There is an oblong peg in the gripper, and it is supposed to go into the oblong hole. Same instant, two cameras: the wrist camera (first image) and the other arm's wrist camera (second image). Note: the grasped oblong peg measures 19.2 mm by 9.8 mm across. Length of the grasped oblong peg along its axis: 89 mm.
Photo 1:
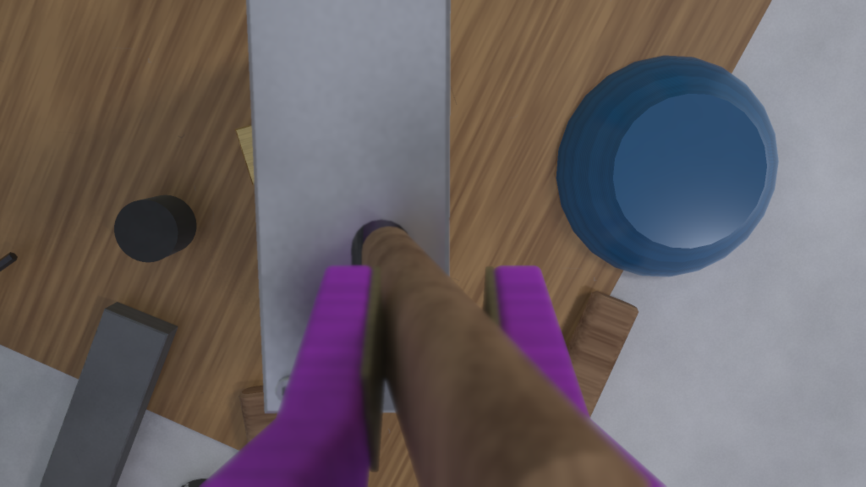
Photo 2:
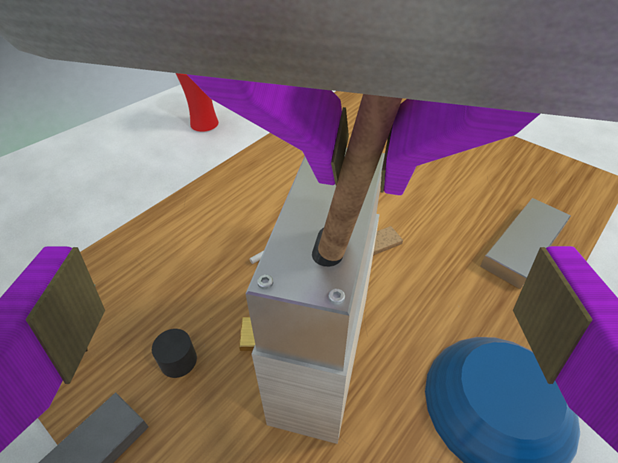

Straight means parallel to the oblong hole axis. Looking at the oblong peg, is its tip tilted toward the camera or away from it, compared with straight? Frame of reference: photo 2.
away
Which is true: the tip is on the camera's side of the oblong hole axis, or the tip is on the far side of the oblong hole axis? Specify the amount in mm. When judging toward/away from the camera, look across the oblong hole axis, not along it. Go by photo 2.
0 mm
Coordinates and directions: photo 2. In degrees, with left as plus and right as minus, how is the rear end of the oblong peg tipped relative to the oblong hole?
-9.9°
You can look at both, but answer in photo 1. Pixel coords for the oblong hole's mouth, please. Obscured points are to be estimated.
(382, 274)
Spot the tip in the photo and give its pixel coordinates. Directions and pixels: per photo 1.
(388, 276)
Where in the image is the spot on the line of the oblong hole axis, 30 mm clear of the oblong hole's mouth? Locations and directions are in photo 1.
(368, 317)
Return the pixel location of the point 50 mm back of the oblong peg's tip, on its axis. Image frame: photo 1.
(441, 371)
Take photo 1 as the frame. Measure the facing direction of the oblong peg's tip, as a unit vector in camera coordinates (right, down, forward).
[-0.19, -0.17, 0.97]
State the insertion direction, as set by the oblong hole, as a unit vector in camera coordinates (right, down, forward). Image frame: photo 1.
[-0.01, -0.16, 0.99]
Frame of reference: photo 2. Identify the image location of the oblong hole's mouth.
(330, 245)
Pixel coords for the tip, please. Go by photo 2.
(333, 242)
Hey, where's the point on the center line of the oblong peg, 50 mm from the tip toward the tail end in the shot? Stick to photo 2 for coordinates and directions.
(369, 134)
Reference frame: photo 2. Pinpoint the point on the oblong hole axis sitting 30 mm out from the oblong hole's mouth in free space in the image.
(332, 184)
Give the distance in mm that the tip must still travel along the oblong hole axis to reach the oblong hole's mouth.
2 mm
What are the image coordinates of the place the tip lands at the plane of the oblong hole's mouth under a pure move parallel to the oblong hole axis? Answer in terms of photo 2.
(333, 245)
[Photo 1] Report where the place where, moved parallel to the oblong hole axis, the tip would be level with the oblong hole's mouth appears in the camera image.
(388, 274)
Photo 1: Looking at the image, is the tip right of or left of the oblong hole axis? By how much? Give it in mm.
Right, 1 mm
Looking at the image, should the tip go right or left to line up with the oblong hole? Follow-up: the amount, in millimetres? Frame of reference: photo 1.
Left, 1 mm
